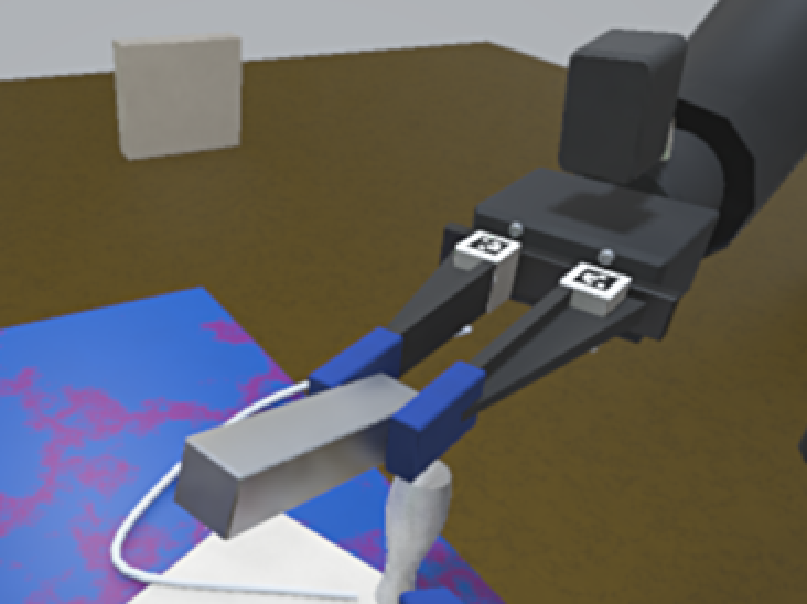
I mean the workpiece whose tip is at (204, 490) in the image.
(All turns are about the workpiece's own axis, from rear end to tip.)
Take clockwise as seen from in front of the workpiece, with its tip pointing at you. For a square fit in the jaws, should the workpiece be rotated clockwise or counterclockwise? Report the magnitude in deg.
3.7 degrees counterclockwise
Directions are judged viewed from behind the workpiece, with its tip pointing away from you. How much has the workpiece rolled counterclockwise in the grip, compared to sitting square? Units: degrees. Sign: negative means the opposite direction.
3.7
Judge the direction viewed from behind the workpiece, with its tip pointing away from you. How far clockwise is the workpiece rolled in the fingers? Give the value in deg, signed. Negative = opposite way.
-3.7
